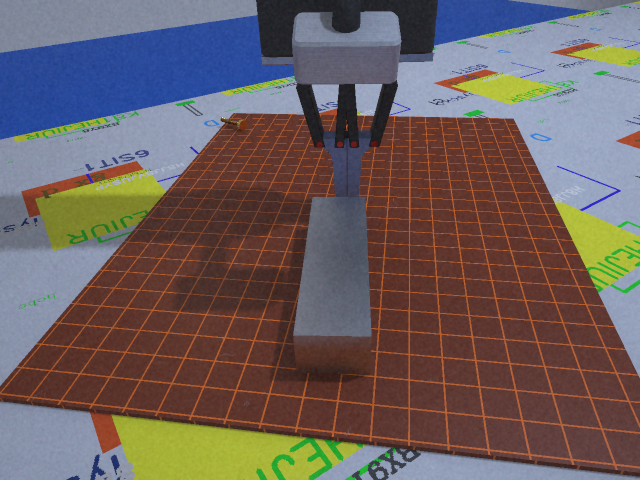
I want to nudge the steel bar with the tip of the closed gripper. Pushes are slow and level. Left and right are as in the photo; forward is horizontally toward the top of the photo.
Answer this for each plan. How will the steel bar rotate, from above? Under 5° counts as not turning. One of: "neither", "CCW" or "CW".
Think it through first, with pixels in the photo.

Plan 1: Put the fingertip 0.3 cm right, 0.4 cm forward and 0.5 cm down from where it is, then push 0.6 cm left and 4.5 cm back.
Center of mass: [336, 270]
Path: [350, 198] to [345, 228]
Looking along the push, its line passes 0.1 cm right of the center of mass.
That leaves almost no lever to turn it.
Answer: neither
